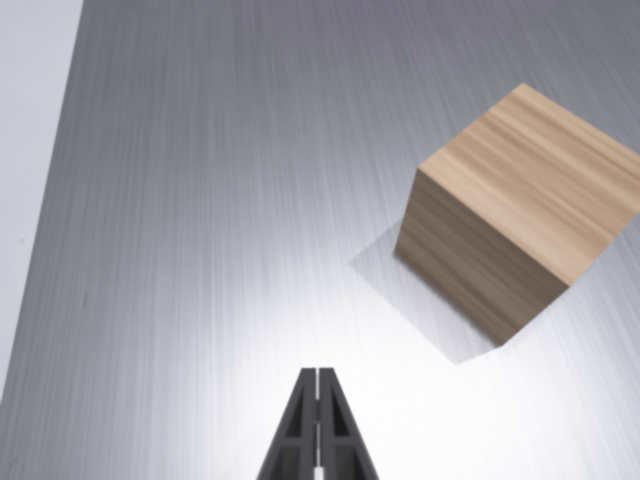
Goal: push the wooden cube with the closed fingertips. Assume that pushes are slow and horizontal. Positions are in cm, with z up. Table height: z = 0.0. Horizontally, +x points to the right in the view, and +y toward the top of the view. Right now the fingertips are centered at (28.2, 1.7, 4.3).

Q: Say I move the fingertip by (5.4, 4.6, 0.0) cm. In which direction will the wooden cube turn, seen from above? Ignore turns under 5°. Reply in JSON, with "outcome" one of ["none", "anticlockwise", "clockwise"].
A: {"outcome": "none"}

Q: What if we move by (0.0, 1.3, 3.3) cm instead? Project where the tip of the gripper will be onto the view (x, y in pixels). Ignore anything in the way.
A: (316, 287)

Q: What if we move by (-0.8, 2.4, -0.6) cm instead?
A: (290, 305)

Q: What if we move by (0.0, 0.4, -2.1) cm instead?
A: (318, 387)
